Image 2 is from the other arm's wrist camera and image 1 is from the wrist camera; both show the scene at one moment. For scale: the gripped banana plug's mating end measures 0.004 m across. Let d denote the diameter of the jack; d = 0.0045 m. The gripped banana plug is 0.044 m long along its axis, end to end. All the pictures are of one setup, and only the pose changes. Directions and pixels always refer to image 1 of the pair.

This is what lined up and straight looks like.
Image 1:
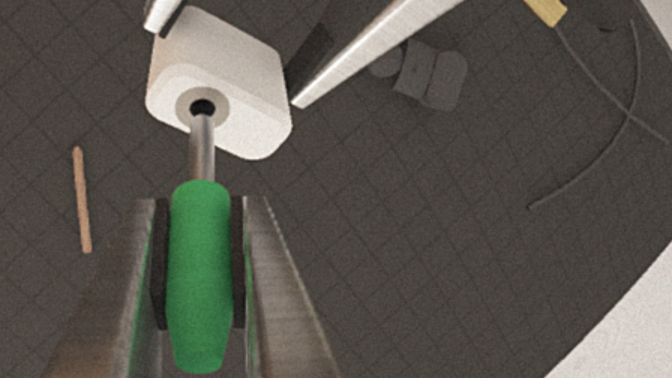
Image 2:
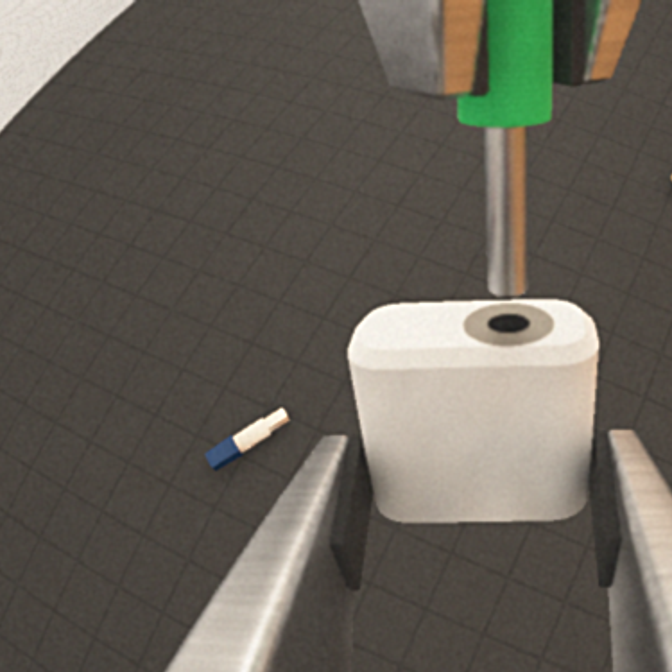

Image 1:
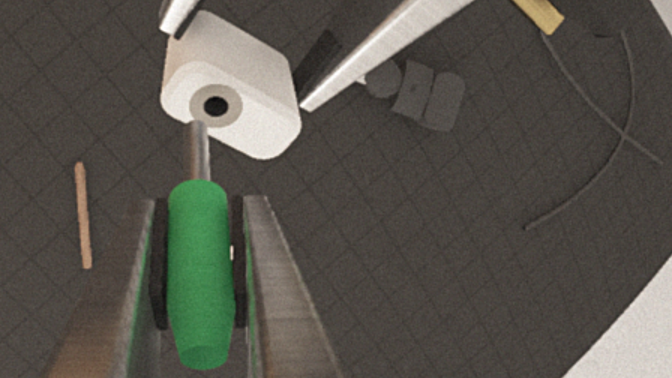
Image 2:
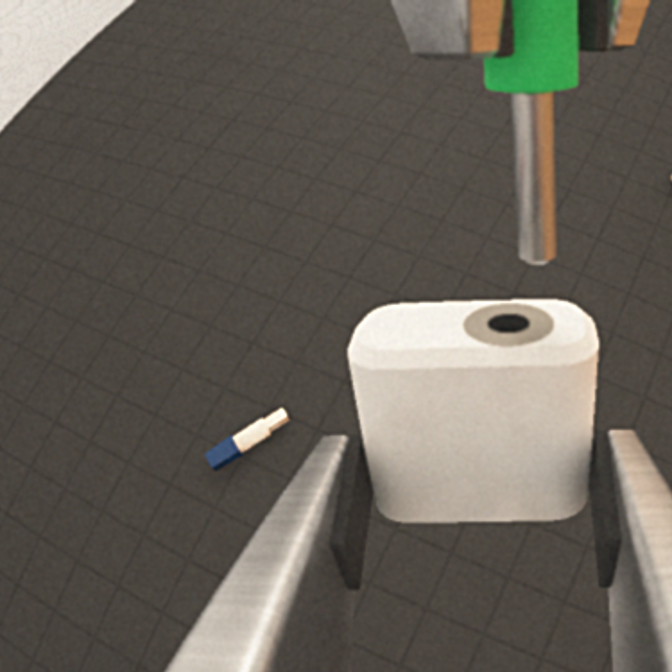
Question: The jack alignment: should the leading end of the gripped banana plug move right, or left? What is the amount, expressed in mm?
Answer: right, 3 mm
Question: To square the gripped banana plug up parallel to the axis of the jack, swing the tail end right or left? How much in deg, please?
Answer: left, 2.3 degrees
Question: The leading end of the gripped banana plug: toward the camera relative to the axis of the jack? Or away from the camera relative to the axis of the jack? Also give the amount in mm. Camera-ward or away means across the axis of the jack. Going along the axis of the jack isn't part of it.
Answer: 0 mm
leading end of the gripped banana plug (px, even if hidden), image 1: (195, 127)
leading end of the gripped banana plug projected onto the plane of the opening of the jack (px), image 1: (196, 105)

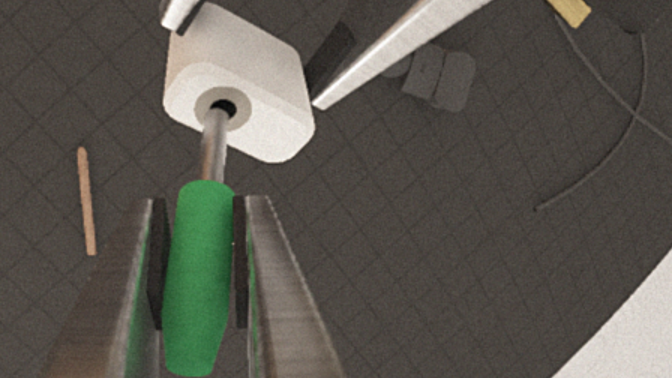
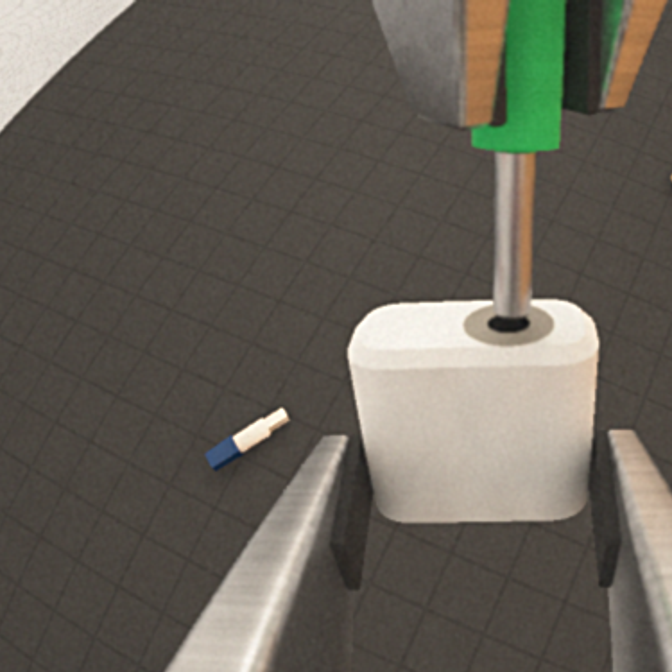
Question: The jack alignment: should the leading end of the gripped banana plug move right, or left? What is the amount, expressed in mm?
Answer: right, 1 mm
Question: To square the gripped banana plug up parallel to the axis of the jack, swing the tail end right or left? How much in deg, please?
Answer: right, 4.8 degrees
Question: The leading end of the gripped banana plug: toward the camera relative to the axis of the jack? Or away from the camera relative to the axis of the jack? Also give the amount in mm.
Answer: away, 1 mm
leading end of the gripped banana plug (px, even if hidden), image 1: (216, 115)
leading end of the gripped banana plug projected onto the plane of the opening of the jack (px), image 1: (216, 114)

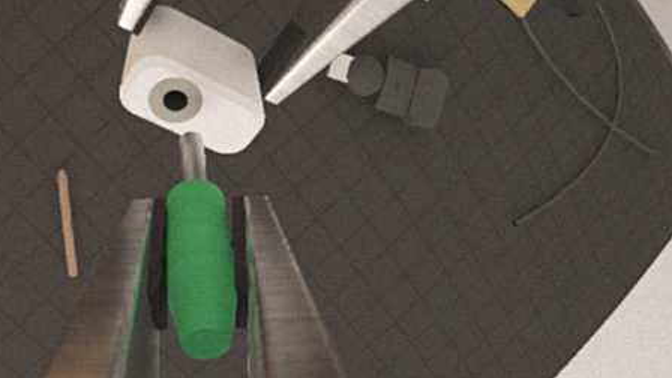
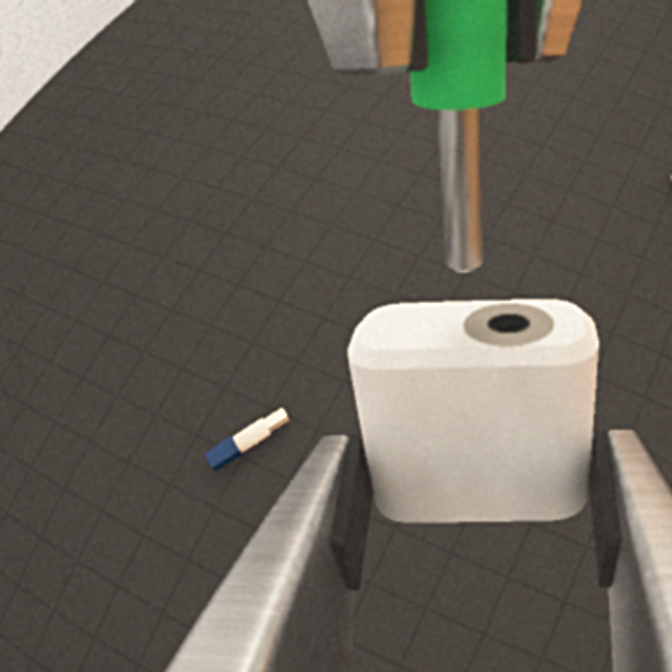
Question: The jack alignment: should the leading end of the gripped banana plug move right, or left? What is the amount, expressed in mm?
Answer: left, 3 mm
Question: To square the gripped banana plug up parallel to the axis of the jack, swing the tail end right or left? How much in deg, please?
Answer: left, 2.0 degrees
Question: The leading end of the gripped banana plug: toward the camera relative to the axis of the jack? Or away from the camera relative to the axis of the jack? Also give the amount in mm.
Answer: away, 4 mm
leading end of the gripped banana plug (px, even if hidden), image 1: (190, 139)
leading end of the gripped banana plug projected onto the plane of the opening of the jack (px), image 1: (190, 120)

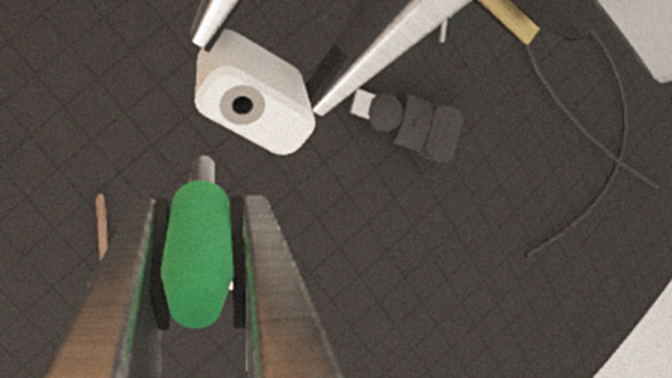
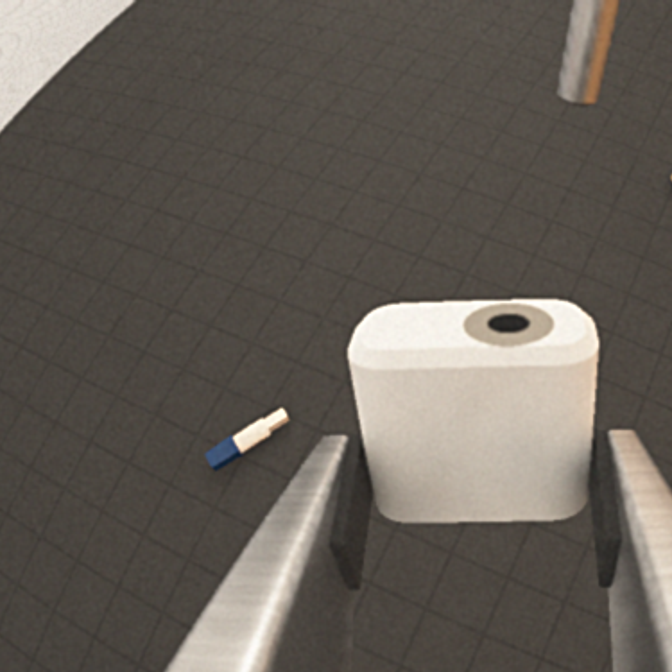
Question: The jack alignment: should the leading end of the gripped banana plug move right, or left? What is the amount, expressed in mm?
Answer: right, 8 mm
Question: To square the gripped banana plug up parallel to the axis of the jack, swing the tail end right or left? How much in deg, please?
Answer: left, 0.3 degrees
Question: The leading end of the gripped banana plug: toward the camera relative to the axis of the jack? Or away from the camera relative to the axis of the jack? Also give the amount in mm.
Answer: toward, 1 mm
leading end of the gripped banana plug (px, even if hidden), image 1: (203, 165)
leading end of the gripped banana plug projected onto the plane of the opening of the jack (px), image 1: (204, 104)

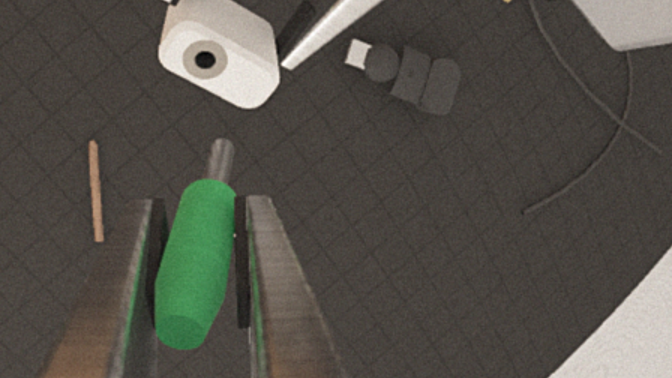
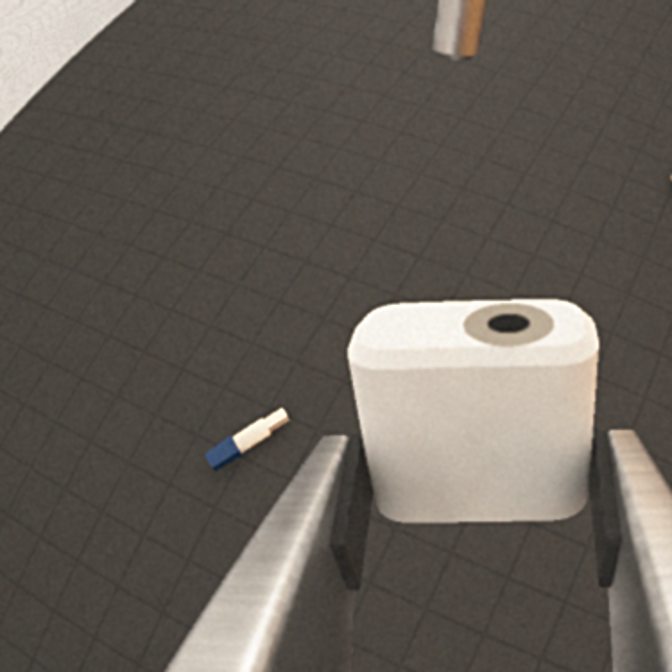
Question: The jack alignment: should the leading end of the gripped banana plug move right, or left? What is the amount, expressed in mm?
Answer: left, 4 mm
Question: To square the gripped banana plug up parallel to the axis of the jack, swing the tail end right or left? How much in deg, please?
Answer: right, 6.0 degrees
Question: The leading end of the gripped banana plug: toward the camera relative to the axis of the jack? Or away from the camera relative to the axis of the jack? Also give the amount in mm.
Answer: away, 1 mm
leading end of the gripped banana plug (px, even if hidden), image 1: (222, 147)
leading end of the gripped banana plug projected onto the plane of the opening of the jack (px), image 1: (224, 66)
